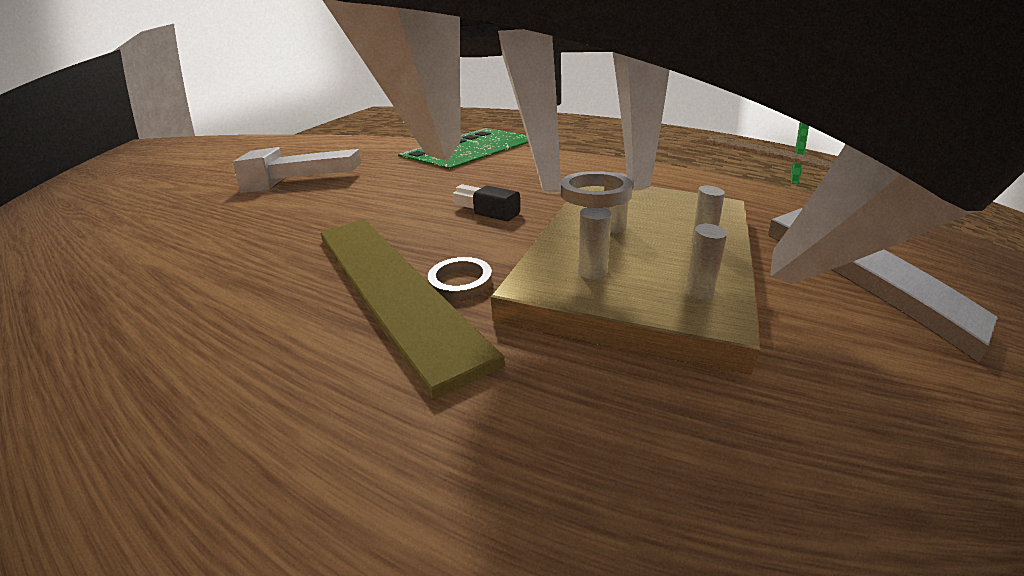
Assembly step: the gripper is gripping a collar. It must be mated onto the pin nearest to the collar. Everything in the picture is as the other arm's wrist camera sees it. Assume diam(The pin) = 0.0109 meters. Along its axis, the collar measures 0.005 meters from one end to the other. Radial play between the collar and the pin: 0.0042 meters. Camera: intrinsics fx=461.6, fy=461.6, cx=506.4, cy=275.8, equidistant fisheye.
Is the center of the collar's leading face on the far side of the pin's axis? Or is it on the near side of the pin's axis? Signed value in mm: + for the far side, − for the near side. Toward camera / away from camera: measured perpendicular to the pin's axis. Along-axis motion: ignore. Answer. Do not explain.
8
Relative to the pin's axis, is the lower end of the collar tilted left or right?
Right
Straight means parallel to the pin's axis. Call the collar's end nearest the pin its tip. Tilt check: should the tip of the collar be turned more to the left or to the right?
left
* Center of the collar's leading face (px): x=596, y=194
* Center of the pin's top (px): x=595, y=212
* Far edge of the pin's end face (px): x=596, y=206
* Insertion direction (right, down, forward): [0.04, 0.85, 0.52]
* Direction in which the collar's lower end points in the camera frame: [0.07, 0.86, 0.50]
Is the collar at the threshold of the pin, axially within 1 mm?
No
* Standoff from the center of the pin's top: 3 mm
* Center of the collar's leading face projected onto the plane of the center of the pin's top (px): x=595, y=203
